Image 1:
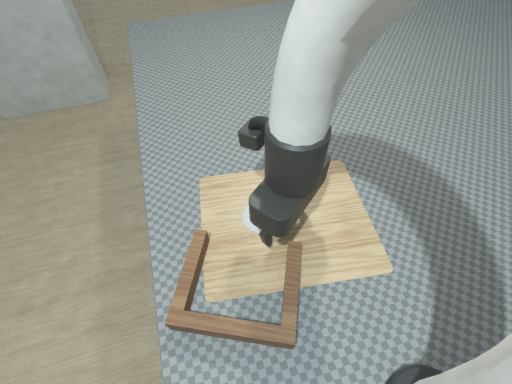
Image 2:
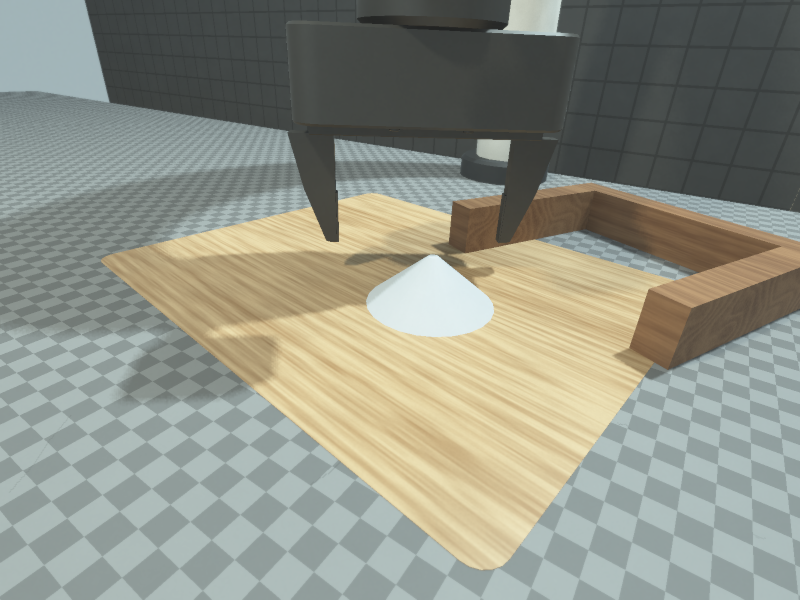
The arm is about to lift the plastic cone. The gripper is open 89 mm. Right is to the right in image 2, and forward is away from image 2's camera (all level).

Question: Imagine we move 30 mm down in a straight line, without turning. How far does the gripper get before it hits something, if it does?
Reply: About 17 mm
